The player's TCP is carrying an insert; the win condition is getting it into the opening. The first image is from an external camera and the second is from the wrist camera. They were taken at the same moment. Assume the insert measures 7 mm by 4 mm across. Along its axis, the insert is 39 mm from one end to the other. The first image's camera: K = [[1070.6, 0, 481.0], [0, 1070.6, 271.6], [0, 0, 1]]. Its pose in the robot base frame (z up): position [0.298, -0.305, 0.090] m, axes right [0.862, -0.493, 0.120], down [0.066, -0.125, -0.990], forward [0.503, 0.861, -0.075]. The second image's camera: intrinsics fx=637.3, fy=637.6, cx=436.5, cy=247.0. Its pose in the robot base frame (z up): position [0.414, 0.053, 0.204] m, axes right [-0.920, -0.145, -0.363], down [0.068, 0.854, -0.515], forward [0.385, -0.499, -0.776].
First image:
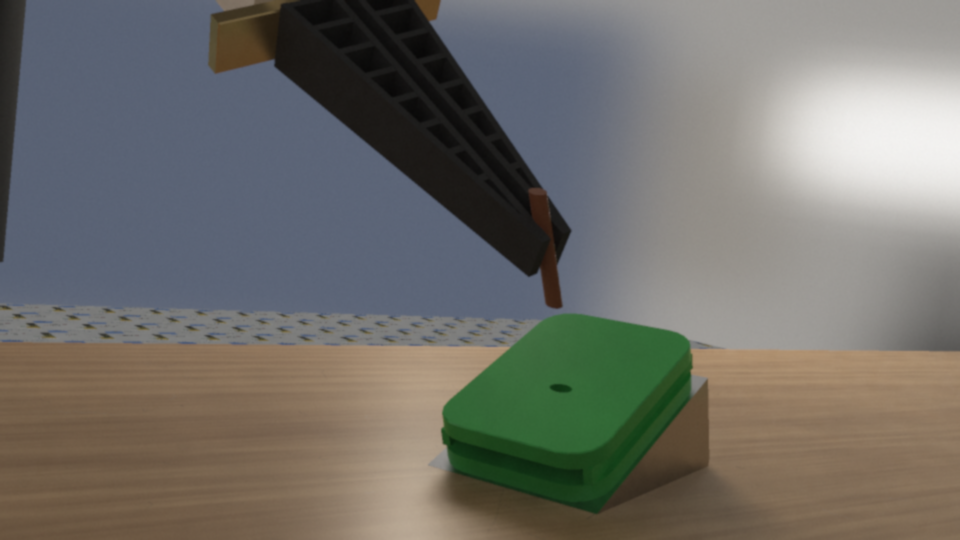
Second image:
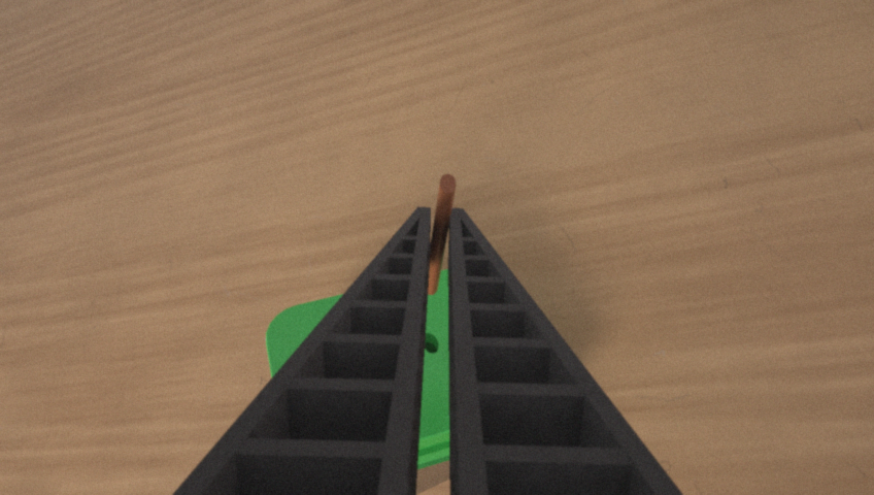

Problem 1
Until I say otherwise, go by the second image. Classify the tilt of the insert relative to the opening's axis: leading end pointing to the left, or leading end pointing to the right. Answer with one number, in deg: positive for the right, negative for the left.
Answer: -5
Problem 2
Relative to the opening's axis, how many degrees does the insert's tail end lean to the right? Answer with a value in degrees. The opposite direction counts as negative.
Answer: +5
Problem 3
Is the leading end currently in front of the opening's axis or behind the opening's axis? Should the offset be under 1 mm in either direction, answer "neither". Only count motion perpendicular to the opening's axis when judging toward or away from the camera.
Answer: neither
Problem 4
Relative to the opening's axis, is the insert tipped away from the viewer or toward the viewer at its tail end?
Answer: away
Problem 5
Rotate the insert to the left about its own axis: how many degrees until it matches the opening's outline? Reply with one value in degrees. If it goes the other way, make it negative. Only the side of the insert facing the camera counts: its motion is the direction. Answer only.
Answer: -19
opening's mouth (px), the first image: (560, 388)
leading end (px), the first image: (553, 304)
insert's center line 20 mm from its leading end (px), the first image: (545, 248)
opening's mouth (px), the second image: (430, 343)
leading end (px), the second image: (431, 285)
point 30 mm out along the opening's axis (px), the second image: (430, 286)
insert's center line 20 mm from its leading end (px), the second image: (439, 237)
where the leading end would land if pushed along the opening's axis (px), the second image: (430, 342)
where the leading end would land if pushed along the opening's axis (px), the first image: (560, 388)
